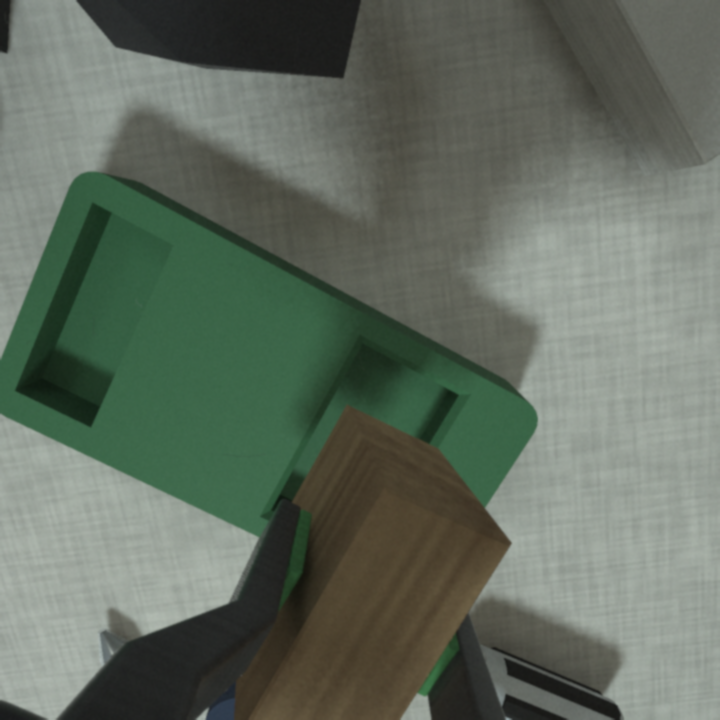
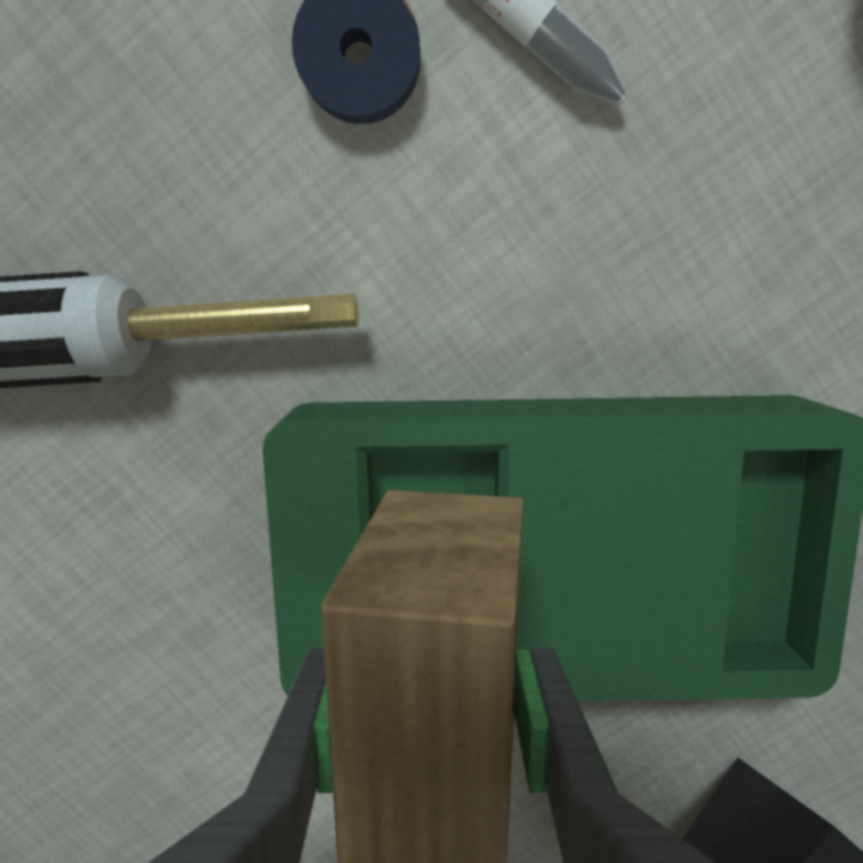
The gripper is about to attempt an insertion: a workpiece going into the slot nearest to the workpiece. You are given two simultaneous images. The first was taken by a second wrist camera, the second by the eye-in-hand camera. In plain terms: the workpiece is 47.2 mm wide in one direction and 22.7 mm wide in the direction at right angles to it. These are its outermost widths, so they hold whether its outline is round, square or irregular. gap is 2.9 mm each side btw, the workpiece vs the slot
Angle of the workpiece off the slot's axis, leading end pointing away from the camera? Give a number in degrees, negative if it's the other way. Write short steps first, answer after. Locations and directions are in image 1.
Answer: Leading end at (339, 519)
30 mm back along its center line: (364, 616)
If it were straight, that would be at (332, 615)
The difference has a component of 1.8 px further from the camera
At about 5.35 px/mm, that's 1.8 / 5.35 = 0.3 mm
Its back end leans asin(0.3 / 30) = 1° that way, so its leading end points nearer to the camera
Answer: -1
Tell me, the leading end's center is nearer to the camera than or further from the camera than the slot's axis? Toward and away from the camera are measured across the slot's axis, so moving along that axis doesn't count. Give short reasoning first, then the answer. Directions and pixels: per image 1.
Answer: Image 1: leading end at (339, 519), slot at (362, 457)
Image 2: leading end at (453, 615), slot at (434, 570)
Let g be the gap along the axis, d the offset away from image 1's camera, and s the offset to the right in image 1
s ≈ -5.0 mm
In image 1 it looks 13.2 mm out along the axis: 0.4 g + 0.92 d + 0.04 s = 13.2
In image 2 it looks 7.9 mm out along the axis: 0.43 g - 0.81 d + 0.41 s = 7.9
Solving: g = 27.8 mm, d = 2.5 mm
Answer: further
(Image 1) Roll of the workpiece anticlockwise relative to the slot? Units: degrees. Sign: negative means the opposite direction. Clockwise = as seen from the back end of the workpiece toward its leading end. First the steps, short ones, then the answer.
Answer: Across its leading end, its midline runs from (294, 500) to (382, 537)
Matched to the slot, that would run from (294, 501) to (382, 536)
So it's rolled about 1° clockwise
Answer: -1
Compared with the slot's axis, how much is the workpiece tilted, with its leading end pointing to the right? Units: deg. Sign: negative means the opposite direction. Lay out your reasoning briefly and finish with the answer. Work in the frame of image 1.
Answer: Leading end at (339, 519)
30 mm back along its center line: (364, 616)
If it were straight, that would be at (332, 615)
The difference has a component of 32.1 px to the right
At about 6.19 px/mm, that's 32.1 / 6.19 = 5.2 mm
Its back end leans asin(5.2 / 30) = 10° that way, so its leading end points to the left
Answer: -10
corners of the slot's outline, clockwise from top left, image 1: (362, 345), (460, 397), (362, 558), (269, 513)
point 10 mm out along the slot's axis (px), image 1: (362, 473)
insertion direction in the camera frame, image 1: [0.00, -0.23, 0.97]
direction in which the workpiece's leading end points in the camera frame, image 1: [-0.17, -0.24, 0.95]
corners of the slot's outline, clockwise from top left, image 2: (365, 455), (500, 453), (498, 675), (374, 676)
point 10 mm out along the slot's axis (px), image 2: (434, 591)
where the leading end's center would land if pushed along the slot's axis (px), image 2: (449, 551)
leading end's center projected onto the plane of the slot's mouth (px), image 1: (343, 465)
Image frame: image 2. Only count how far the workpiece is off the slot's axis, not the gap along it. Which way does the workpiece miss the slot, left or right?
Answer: right
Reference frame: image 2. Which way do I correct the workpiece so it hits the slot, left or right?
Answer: left
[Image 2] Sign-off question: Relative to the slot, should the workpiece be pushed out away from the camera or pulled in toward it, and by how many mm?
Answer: Out away from the camera, 4.4 mm
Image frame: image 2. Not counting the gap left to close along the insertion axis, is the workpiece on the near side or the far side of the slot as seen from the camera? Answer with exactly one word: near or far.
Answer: near
